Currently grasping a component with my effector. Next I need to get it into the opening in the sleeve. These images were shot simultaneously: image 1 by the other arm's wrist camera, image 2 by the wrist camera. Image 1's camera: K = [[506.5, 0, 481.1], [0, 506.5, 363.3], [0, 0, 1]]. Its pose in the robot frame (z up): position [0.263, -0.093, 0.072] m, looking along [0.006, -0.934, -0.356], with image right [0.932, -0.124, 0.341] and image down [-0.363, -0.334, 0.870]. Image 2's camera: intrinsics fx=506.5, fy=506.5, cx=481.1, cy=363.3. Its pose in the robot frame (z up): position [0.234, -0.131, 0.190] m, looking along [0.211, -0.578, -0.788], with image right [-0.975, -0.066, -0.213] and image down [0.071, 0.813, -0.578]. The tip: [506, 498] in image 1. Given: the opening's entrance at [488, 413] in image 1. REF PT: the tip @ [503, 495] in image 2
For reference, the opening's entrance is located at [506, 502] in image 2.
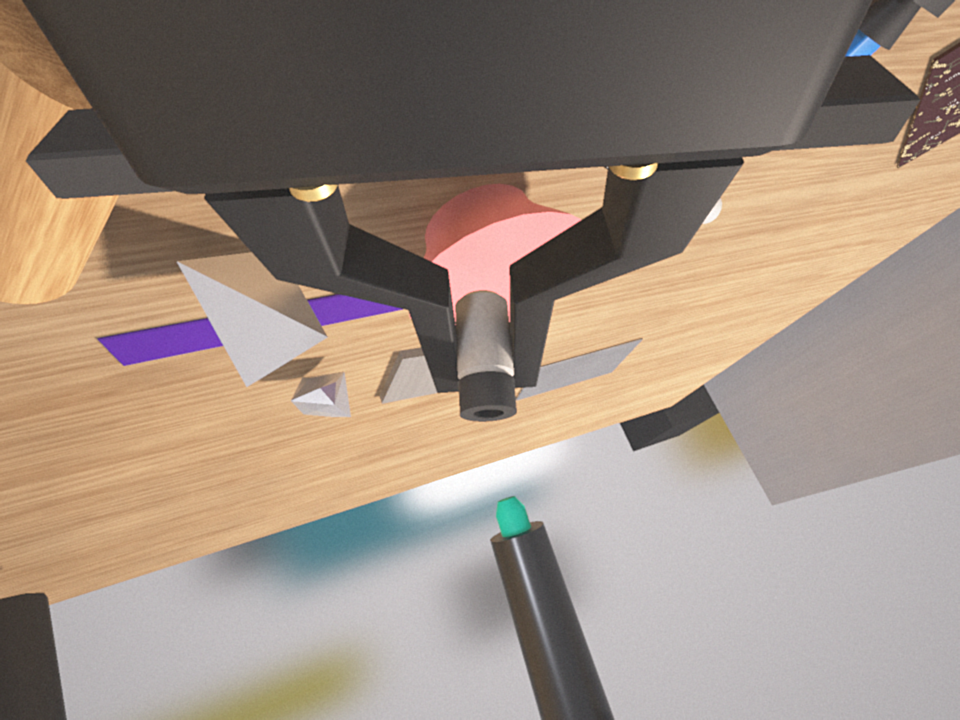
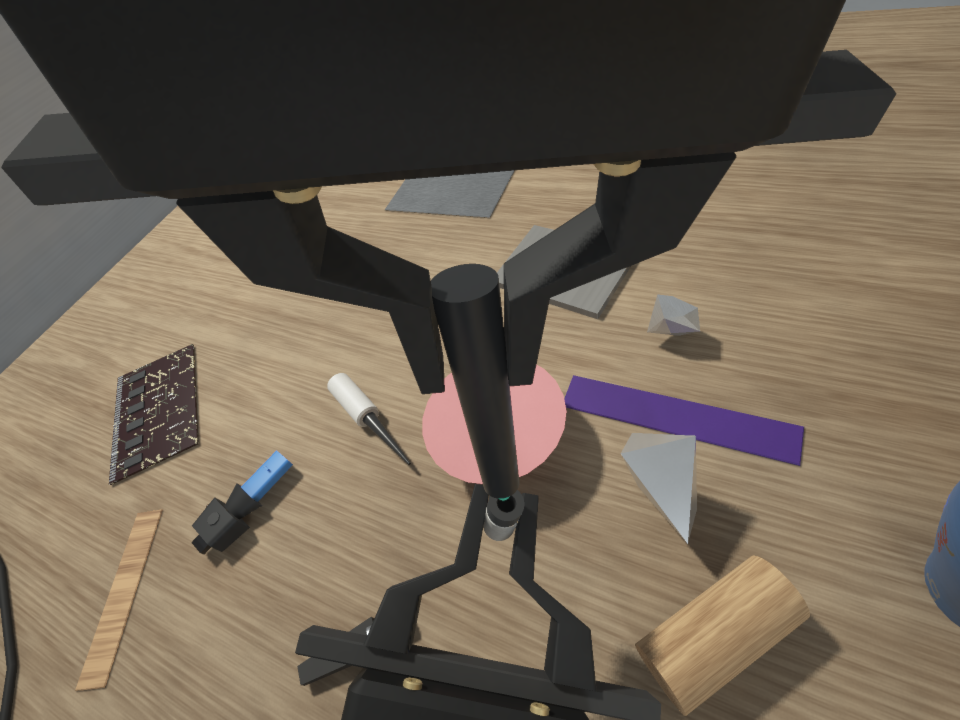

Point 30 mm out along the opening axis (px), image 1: [499, 590]
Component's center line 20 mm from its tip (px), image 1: [545, 619]
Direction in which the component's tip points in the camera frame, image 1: [-0.31, -0.94, 0.13]
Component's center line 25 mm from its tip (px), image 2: [491, 433]
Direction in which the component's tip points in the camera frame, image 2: [0.14, 0.75, 0.65]
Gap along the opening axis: 16 mm
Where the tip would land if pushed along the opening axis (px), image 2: [497, 513]
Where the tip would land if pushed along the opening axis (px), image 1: [499, 407]
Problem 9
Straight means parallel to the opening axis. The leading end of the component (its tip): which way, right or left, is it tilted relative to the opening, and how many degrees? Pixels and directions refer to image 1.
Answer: Left, 14°
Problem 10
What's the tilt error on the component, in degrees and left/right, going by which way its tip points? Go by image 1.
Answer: 14° left
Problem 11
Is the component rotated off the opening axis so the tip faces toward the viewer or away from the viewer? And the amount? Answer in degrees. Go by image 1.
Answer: 14° toward
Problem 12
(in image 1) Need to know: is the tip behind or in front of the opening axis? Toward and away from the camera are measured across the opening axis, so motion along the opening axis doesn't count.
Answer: In front
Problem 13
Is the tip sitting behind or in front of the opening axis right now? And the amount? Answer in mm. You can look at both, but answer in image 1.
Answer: 4 mm in front
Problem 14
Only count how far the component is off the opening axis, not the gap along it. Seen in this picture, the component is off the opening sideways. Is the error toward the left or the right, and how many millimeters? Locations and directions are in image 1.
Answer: Toward the right, 2 mm
